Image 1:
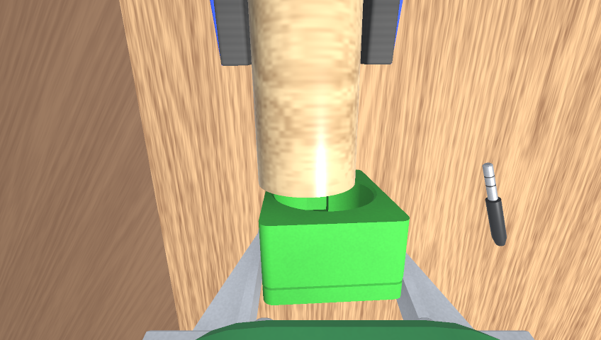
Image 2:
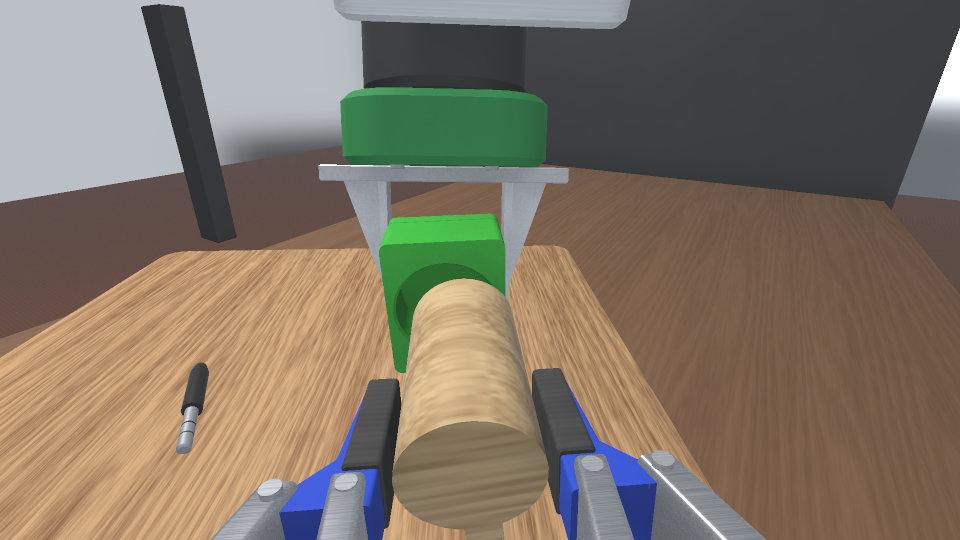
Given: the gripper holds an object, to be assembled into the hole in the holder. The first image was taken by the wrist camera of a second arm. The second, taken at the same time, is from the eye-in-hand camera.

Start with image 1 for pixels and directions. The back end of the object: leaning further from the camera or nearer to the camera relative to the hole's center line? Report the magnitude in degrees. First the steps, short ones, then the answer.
Tip at (306, 180)
50 mm back along its center line: (305, 48)
If it were straight, that would be at (305, 48)
The difference has a component of 0.0 px further from the camera
At about 0.52 px/mm, that's 0.0 / 0.52 = 0.0 mm
Its back end leans asin(0.0 / 50) = 0° that way
Answer: 0 degrees
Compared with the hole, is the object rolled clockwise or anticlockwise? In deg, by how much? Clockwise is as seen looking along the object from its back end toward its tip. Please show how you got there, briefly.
Across its tip, its midline runs from (259, 183) to (351, 177)
Matched to the hole, that would run from (259, 181) to (353, 178)
So it's rolled about 7° anticlockwise
Answer: anticlockwise, 7 degrees
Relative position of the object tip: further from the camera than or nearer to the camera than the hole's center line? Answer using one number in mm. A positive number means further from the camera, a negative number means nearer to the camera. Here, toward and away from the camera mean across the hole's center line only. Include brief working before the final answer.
Image 1: tip at (306, 180), hole at (323, 189)
Image 2: tip at (463, 323), hole at (446, 310)
Let g be the gap along the axis, d the offset away from image 1's camera, and s the offset to the right in image 1
s ≈ -6.7 mm
In image 1 it looks 3.8 mm out along the axis: 0.94 g + 0.34 d + 0.01 s = 3.8
In image 2 it looks 4.7 mm out along the axis: 0.53 g + 0.85 d - 0.03 s = 4.7
Solving: g = 2.8 mm, d = 3.5 mm
Answer: 3.5
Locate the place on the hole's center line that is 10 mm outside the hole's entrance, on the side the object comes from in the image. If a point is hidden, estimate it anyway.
(323, 165)
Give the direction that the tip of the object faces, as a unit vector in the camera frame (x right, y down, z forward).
[0.01, 0.96, 0.27]
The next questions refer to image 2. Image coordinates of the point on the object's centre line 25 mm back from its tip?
(465, 363)
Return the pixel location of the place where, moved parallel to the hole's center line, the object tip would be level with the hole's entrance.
(463, 319)
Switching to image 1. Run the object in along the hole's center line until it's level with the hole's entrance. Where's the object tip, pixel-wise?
(306, 186)
